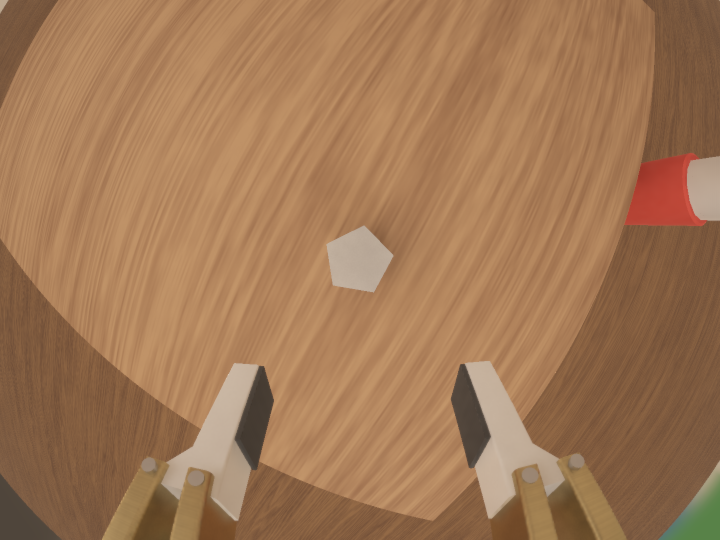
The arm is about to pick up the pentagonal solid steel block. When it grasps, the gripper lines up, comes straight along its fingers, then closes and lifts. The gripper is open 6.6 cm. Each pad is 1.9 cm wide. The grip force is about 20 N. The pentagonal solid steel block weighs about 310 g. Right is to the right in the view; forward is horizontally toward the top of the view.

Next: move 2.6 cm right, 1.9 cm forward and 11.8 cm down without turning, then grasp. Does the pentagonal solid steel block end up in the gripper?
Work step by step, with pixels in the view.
Open fingertips: (351, 282) and (443, 280)
Their height above the table: 1.1 cm
Way in: a finger hits the pentagonal solid steel block at (350, 288).
Answer: No

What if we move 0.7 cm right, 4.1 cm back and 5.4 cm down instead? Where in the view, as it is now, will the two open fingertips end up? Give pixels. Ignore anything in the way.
(314, 404) and (431, 402)

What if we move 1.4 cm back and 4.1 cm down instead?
(295, 371) and (428, 369)

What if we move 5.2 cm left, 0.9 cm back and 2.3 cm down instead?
(183, 368) and (316, 378)

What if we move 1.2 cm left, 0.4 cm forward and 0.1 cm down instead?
(238, 370) and (422, 372)

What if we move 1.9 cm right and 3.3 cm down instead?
(331, 351) and (473, 347)

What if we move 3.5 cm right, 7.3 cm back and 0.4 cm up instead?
(365, 523) and (503, 506)

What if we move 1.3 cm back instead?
(273, 413) and (450, 412)

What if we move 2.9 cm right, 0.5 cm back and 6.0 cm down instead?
(355, 342) and (473, 338)
